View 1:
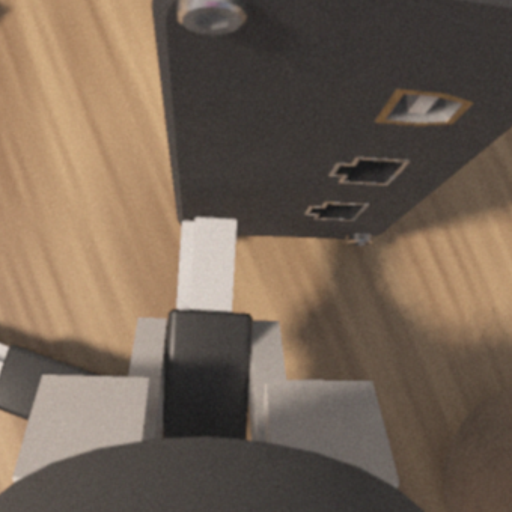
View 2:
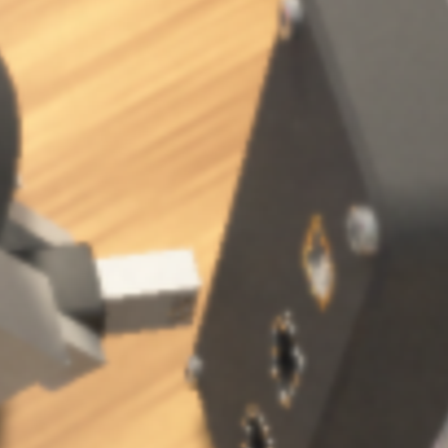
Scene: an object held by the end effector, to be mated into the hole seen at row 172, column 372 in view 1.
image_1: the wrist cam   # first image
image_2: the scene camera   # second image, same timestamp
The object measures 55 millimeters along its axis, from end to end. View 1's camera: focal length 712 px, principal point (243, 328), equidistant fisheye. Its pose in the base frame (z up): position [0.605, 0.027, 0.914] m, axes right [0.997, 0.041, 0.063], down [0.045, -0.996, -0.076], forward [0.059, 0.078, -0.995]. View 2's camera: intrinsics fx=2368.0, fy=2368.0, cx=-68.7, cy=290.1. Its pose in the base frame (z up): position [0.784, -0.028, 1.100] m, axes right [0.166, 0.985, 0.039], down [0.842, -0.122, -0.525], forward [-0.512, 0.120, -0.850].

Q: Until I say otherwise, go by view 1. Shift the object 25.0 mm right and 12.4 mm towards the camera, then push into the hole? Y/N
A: No. Tilt the object's back end 2° right, pivoting on its tip. Then make that move, and slide it straight in.
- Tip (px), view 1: (215, 225)
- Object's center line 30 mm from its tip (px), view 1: (205, 405)
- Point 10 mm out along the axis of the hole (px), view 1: (374, 236)
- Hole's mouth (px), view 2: (286, 362)
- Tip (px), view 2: (192, 287)
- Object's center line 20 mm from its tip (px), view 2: (62, 303)
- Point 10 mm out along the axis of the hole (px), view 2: (218, 373)
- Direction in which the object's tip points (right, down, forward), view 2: [0.99, -0.12, 0.10]
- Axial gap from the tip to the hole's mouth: 5.7 mm
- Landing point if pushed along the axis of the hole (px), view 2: (228, 282)
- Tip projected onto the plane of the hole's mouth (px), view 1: (216, 192)
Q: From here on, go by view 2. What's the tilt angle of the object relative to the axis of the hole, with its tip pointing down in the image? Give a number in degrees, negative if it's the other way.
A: 1
